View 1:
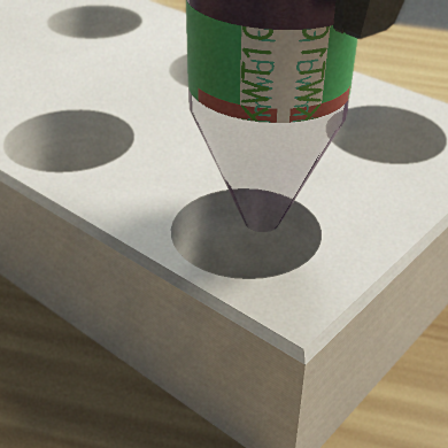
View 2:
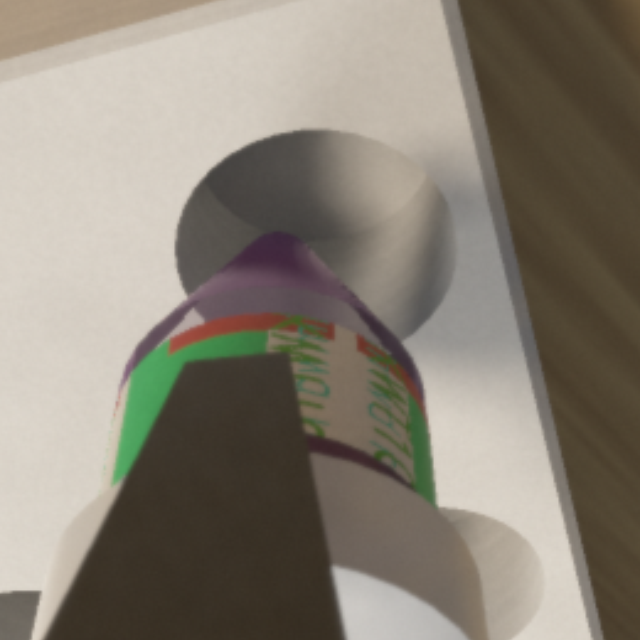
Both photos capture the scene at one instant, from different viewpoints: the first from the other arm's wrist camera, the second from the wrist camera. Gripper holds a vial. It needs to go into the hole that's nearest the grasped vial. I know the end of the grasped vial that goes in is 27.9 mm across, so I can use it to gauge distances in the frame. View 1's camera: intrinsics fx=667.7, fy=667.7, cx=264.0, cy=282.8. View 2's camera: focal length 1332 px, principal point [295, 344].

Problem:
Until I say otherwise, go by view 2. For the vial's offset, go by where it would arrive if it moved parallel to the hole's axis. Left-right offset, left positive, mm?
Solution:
4.0 mm
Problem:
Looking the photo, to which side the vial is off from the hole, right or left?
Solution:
Left
